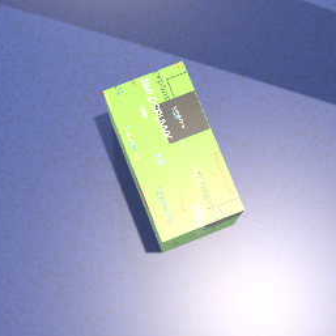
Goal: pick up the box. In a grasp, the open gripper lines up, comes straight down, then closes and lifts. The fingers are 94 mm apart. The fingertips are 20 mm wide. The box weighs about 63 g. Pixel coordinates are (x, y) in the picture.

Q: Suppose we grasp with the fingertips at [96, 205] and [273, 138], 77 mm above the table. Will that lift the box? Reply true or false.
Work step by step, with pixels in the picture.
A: Way in: clear.
Between the pads: nothing. They close 8 mm short of it.
Answer: false
